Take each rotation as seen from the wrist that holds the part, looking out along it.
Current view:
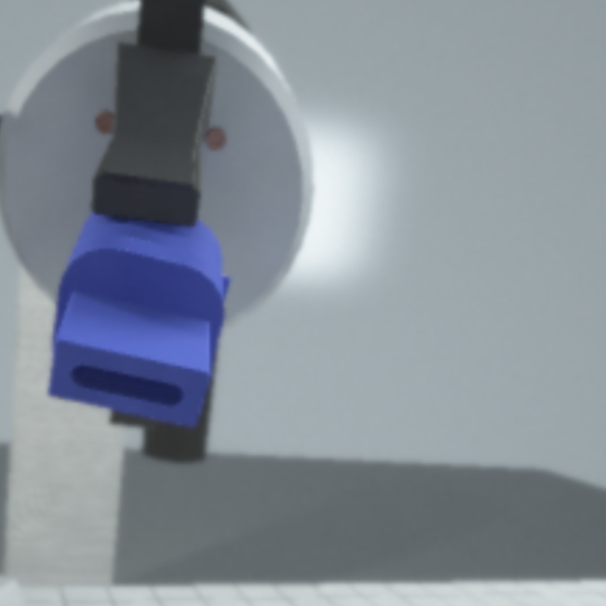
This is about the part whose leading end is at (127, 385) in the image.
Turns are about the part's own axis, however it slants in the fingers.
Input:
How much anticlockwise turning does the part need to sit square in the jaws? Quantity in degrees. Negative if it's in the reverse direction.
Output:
-6
